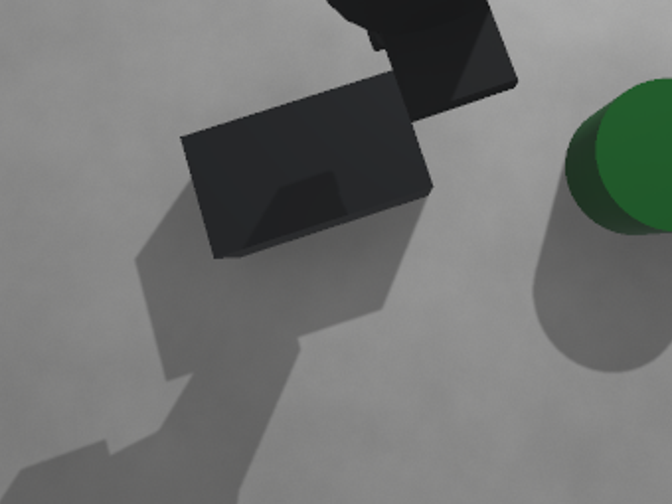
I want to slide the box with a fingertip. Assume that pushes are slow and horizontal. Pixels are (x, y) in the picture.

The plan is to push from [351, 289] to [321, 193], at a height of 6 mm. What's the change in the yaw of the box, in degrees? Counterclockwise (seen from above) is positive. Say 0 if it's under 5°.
0

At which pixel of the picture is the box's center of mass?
[312, 168]

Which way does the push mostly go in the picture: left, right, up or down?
up
